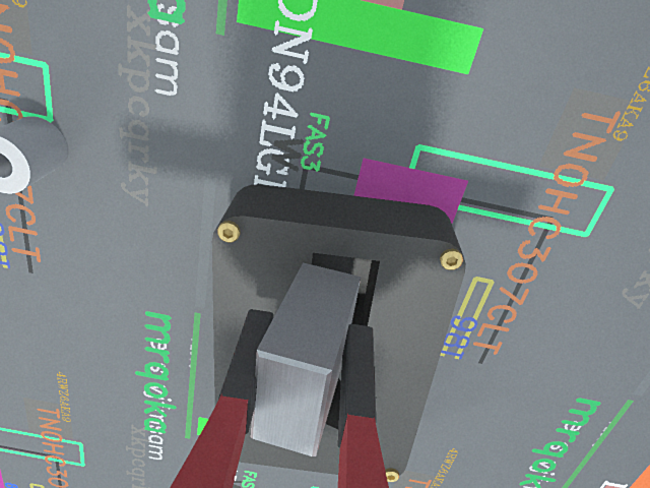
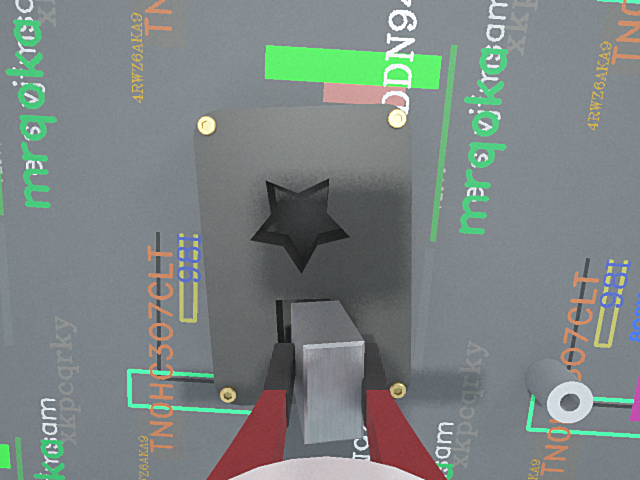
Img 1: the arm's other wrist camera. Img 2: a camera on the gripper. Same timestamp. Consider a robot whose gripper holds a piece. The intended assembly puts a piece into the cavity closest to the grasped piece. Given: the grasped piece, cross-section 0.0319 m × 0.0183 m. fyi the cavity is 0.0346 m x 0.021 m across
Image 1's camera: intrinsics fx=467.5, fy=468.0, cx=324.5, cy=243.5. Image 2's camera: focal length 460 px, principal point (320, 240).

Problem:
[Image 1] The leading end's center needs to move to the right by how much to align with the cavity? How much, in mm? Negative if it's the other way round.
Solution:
4.3

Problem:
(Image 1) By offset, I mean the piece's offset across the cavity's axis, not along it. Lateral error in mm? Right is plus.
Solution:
-4.3 mm

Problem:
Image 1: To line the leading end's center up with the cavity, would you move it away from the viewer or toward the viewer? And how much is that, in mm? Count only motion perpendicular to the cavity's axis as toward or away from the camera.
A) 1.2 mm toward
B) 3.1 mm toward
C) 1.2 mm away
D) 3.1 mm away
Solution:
A

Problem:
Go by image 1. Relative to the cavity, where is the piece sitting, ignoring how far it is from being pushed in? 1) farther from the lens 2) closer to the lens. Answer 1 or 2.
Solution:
1

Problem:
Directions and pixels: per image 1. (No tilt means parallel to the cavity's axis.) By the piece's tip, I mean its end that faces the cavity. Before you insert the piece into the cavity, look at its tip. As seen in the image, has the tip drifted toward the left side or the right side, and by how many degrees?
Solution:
The right side, 9 degrees
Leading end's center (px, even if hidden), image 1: (325, 308)
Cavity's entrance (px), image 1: (339, 301)
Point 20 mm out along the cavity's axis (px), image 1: (336, 343)
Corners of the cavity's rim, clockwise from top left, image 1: (312, 252), (380, 261), (363, 345), (303, 338)
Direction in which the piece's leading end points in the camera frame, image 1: [0.23, -0.47, 0.85]
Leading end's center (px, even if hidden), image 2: (314, 340)
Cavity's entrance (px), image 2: (304, 341)
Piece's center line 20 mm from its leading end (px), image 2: (323, 363)
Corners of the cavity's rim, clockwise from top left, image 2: (275, 300), (329, 298), (332, 381), (280, 382)
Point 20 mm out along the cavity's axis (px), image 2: (301, 364)
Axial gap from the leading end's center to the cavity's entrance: 2.8 mm
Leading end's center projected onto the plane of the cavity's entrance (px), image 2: (315, 337)
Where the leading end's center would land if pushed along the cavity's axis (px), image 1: (326, 303)
